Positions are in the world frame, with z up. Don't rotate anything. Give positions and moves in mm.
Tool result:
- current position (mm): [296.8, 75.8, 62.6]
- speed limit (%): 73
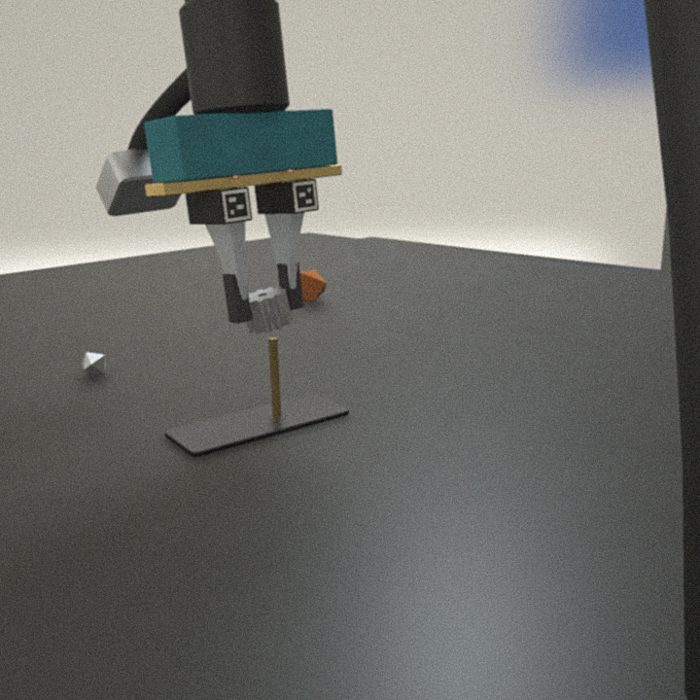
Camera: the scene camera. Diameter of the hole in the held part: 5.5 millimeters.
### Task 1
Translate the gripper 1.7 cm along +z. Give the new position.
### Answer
[296.8, 75.8, 79.6]
